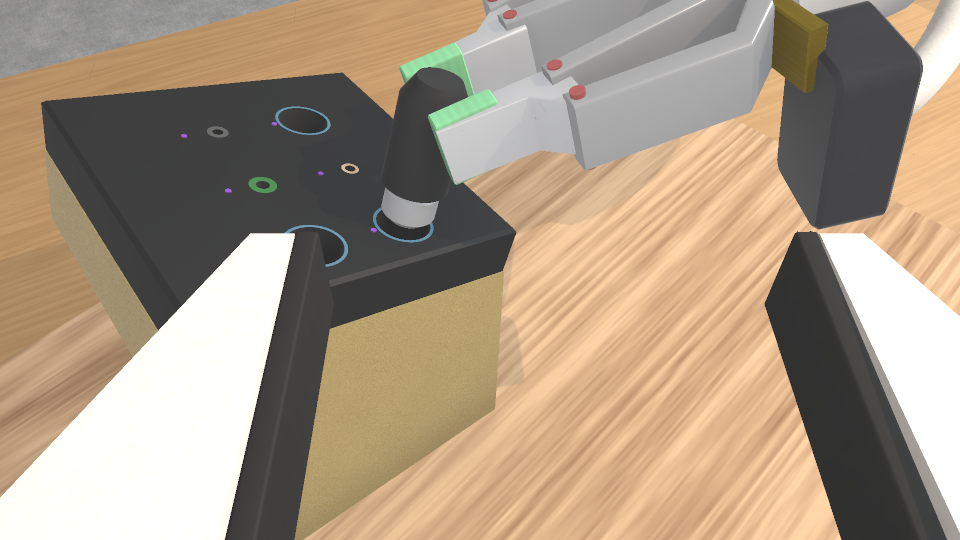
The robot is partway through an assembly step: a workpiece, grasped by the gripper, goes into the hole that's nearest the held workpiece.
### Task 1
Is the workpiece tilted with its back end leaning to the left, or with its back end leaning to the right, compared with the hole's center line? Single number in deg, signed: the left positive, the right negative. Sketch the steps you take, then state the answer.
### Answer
Tip at [406, 216]
50 mm back along its center line: [439, 83]
If it were straight, that would be at [439, 83]
The difference has a component of 0.0 px to the left
At about 3.36 px/mm, that's 0.0 / 3.36 = 0.0 mm
Its back end leans asin(0.0 / 50) = 0° that way
Final answer: 0
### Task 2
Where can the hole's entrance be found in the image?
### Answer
[403, 223]
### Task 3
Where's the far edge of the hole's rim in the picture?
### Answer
[407, 208]
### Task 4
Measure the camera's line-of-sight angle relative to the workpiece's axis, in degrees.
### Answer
55
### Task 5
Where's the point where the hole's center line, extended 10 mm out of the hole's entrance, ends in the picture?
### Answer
[409, 199]
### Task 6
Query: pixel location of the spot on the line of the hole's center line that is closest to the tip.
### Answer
[404, 217]
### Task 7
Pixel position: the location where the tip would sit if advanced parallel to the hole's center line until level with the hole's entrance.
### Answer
[405, 222]
